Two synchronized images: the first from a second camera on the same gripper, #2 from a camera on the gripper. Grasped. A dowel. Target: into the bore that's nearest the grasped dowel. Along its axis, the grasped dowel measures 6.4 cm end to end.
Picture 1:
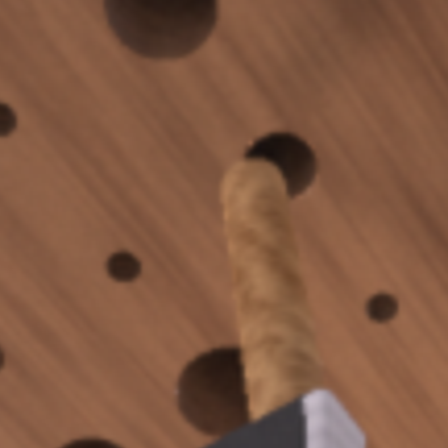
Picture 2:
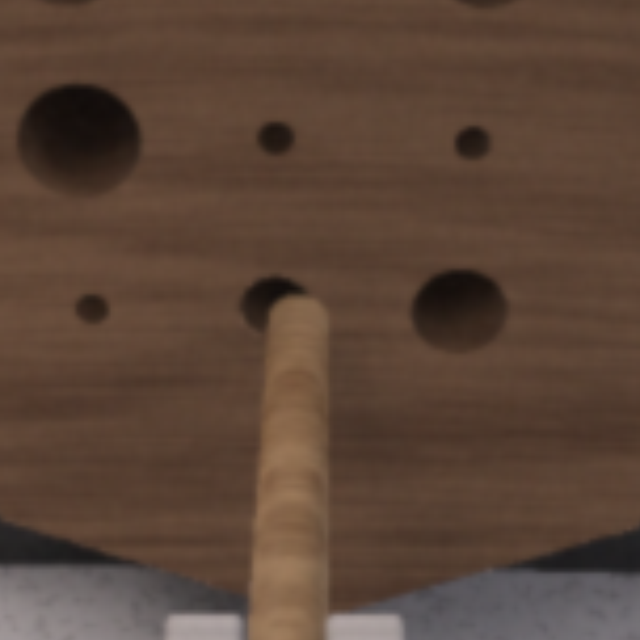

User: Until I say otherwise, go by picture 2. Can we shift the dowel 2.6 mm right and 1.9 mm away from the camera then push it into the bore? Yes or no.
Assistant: No. That move goes the wrong way. Tilt the dowel's tail end 3° toward the camera, pivoting on its leading end. Move the dowel 2.6 mm left and 1.9 mm away from the camera. Then guide it straight in.
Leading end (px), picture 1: (253, 188)
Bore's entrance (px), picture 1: (280, 168)
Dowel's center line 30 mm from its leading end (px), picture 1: (279, 346)
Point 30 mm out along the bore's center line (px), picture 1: (291, 321)
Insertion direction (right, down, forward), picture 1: [-0.05, -0.68, 0.73]
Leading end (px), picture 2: (298, 321)
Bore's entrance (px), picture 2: (275, 308)
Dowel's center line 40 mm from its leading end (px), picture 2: (290, 560)
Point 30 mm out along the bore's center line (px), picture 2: (271, 452)
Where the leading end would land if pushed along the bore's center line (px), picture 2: (298, 294)
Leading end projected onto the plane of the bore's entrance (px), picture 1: (251, 158)
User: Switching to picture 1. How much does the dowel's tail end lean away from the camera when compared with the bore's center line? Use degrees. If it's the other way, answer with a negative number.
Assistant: -1
